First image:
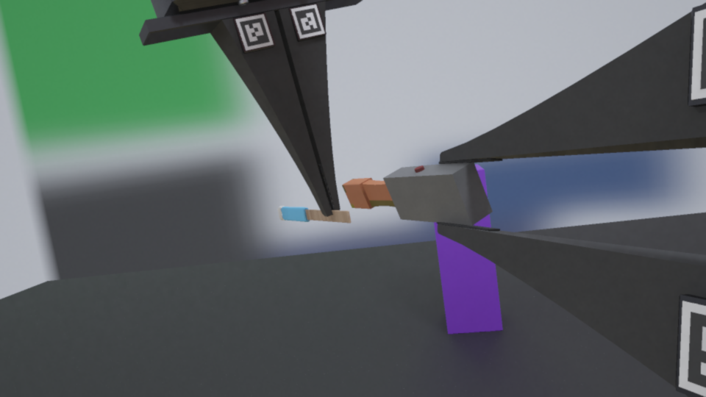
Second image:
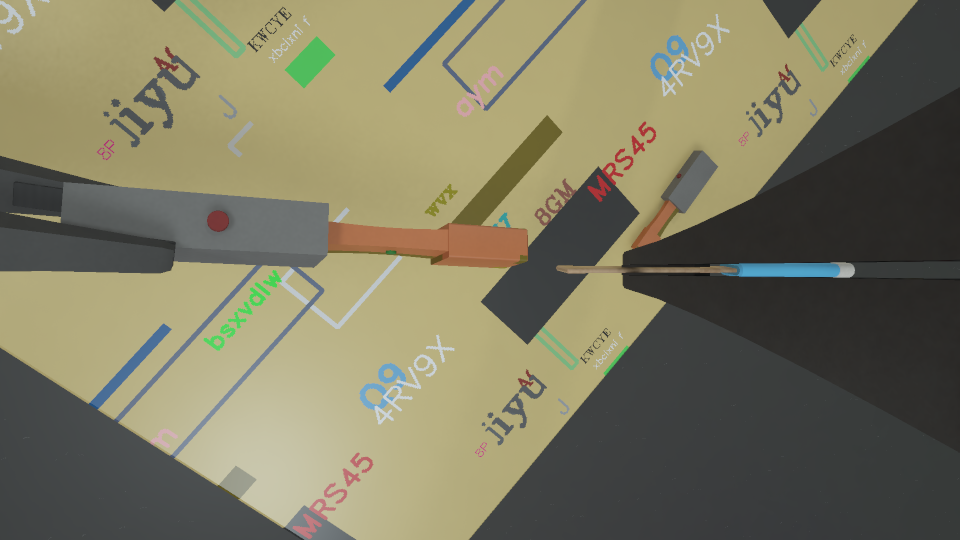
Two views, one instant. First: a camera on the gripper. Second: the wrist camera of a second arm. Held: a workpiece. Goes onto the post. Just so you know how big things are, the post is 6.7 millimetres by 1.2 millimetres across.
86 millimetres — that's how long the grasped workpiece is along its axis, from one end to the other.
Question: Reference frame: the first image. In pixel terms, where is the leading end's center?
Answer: (352, 193)
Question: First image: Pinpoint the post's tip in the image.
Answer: (349, 216)
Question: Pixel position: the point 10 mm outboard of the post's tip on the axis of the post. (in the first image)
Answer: (359, 217)
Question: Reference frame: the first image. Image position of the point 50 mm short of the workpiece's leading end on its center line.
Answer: (411, 193)
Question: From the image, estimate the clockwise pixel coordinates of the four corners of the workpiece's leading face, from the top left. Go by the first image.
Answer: (341, 184), (353, 178), (363, 201), (351, 208)
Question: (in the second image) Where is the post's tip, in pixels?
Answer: (561, 269)
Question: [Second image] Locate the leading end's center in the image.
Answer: (516, 249)
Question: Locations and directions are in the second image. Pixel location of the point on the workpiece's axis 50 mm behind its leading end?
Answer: (283, 235)
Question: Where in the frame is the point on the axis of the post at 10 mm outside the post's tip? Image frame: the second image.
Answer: (525, 269)
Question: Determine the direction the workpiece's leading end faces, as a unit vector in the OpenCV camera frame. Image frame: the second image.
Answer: [0.93, 0.04, 0.36]
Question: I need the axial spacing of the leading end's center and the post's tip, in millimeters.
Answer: 19.2 mm
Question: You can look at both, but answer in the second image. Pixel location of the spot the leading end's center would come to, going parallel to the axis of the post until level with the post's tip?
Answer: (591, 250)
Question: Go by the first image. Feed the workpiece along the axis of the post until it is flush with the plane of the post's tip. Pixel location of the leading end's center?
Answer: (334, 193)
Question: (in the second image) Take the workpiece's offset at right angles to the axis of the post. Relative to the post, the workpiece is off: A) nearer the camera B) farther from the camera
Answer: A
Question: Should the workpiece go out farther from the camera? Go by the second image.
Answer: Yes
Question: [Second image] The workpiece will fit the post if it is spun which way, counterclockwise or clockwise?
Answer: clockwise
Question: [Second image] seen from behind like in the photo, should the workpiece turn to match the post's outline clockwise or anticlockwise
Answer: clockwise
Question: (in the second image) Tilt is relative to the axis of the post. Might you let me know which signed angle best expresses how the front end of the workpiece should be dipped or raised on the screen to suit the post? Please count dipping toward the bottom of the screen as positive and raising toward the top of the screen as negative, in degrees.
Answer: -3°
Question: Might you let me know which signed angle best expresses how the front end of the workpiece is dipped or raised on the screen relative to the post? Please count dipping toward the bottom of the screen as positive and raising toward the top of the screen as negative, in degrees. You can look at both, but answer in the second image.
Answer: +3°
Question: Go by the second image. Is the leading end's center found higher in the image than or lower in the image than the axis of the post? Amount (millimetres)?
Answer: higher, 4.7 mm
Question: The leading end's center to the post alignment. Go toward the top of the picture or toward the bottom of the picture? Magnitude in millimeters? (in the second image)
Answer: down, 4.7 mm
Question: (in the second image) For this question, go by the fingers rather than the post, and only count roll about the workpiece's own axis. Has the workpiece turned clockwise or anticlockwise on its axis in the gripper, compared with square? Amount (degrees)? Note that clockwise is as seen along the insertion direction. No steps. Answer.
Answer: anticlockwise, 28°
